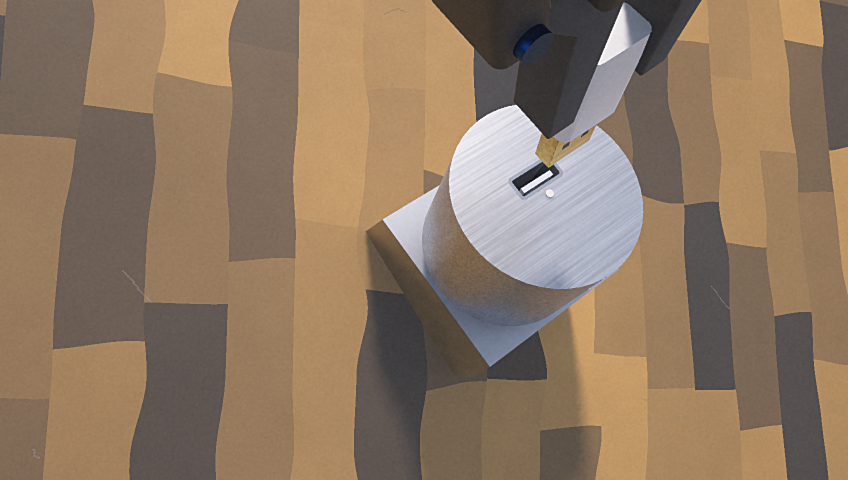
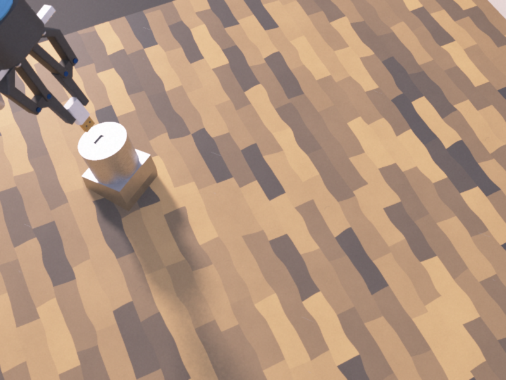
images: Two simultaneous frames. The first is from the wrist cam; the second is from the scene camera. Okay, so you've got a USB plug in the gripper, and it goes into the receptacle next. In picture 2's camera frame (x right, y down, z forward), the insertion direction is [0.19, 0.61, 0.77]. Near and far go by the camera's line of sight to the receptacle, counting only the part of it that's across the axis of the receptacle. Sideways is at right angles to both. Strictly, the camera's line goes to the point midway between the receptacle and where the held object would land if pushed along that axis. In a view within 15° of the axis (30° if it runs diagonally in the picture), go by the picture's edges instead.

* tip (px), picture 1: [562, 147]
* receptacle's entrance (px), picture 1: [536, 177]
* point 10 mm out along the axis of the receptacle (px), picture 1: [550, 158]
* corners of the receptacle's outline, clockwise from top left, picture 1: [511, 181], [548, 157], [560, 173], [523, 197]
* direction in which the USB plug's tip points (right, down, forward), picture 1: [-0.03, 0.43, 0.90]
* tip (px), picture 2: [89, 127]
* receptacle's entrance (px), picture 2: [98, 139]
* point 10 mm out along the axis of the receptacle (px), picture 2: [94, 132]
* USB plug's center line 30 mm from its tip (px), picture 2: [72, 106]
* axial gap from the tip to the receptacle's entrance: 20 mm
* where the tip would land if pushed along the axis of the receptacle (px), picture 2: [97, 141]
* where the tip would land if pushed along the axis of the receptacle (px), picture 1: [531, 187]
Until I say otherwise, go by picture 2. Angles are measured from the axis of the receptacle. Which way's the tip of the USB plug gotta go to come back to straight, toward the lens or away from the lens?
Away
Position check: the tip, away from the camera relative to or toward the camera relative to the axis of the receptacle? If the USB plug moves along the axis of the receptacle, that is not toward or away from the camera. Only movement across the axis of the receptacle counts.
toward
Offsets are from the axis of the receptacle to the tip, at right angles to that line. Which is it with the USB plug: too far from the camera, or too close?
Too close to the camera, 3 mm.
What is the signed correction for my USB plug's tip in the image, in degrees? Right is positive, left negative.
-8.1°
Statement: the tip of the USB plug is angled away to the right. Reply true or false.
true
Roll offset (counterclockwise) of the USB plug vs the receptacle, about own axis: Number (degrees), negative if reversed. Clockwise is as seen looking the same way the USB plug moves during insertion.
0.0
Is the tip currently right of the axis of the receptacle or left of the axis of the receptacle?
left
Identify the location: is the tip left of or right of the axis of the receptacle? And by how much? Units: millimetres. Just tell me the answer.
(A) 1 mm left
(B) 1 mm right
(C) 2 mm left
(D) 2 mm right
C
